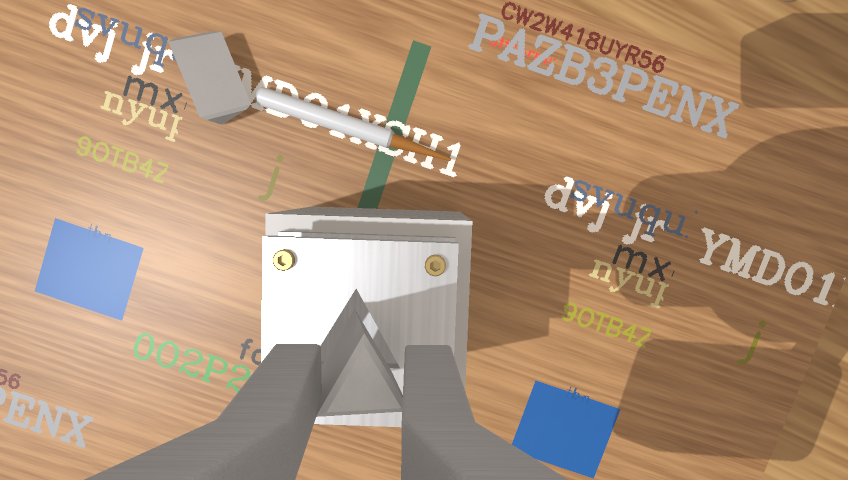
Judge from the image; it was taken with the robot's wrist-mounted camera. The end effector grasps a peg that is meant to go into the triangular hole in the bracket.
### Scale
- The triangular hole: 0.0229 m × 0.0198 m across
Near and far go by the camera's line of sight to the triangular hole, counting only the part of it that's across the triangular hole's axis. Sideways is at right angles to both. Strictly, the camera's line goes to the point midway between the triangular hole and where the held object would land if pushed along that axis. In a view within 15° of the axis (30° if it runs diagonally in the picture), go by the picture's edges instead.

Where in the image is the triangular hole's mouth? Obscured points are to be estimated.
(355, 340)
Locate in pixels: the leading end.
(354, 350)
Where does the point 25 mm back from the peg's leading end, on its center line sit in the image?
(362, 381)
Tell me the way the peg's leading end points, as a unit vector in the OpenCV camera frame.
[-0.19, -0.06, 0.98]
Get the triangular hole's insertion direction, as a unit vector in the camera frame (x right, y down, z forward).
[0.01, -0.09, 1.00]
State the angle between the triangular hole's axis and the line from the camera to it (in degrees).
17.2 deg
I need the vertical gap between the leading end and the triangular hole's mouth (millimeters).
1 mm
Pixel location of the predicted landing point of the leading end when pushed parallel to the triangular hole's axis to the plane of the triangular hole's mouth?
(354, 349)
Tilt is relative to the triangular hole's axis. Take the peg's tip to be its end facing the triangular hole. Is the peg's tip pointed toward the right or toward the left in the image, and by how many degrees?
Toward the left, 9.5°
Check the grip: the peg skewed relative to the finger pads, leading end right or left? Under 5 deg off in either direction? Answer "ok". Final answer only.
Left
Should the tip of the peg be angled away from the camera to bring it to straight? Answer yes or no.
no
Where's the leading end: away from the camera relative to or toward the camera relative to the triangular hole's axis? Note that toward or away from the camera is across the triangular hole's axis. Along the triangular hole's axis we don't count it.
Away
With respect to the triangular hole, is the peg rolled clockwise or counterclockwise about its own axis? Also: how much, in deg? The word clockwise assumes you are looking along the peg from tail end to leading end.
Counterclockwise, 1.2 deg
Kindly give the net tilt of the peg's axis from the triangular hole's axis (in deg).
11.7 deg
